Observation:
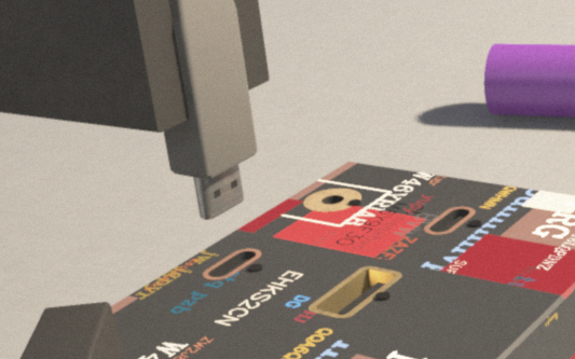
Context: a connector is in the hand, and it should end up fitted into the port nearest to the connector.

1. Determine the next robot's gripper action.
It's lined up and straight, so guide it straight in.
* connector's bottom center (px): [222, 209]
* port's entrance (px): [232, 264]
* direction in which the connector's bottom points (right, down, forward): [0.09, 0.91, 0.41]
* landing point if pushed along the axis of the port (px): [231, 264]
